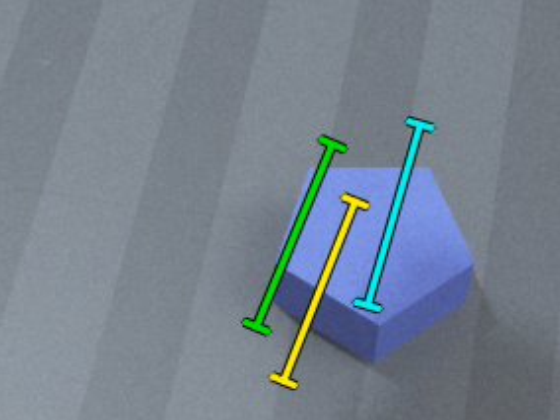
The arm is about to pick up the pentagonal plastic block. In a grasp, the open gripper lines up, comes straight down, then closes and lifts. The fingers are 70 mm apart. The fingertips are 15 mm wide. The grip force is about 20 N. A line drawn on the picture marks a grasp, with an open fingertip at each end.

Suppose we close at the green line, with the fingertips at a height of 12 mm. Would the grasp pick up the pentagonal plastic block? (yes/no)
yes
